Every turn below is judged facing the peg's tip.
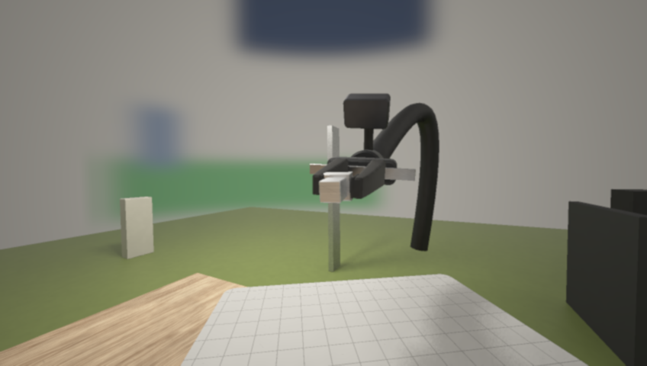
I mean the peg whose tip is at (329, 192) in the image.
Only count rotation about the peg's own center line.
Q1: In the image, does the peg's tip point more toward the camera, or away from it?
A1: Toward
